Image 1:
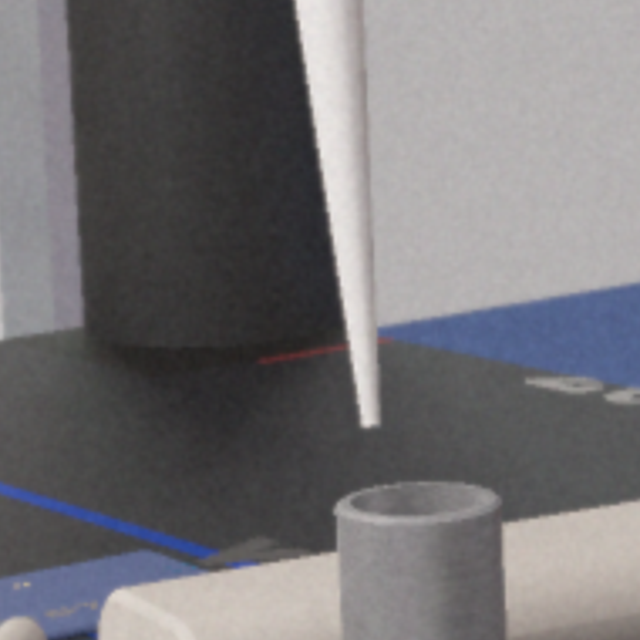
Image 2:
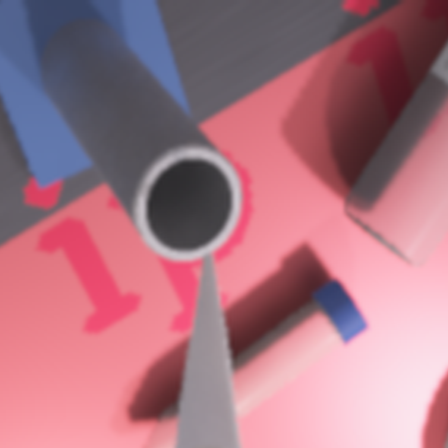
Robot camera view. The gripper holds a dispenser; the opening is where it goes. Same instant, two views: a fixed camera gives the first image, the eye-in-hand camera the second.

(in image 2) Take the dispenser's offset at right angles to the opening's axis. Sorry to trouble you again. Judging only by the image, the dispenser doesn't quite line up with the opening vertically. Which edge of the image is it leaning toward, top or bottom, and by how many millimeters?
Bottom, 3.7 mm
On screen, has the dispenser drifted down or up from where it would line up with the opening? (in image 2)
Down
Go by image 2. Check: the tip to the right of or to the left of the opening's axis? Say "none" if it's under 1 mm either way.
none
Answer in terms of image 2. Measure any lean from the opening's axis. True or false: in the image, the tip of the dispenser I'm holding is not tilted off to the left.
True
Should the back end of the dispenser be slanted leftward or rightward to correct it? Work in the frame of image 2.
It should be slanted rightward.
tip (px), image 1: (371, 426)
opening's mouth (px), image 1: (418, 499)
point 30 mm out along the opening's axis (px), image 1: (402, 142)
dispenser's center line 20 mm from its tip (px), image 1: (348, 188)
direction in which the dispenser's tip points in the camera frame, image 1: [0.10, 0.98, -0.20]
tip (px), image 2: (208, 258)
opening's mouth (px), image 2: (189, 205)
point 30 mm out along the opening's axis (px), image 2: (271, 313)
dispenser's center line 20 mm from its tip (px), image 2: (208, 335)
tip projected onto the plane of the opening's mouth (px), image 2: (192, 236)
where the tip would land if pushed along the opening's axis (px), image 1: (375, 504)
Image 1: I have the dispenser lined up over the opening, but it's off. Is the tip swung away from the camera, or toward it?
Toward the camera.
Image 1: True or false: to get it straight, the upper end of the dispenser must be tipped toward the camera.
True
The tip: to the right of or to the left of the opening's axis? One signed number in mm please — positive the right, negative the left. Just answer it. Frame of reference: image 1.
-3.6
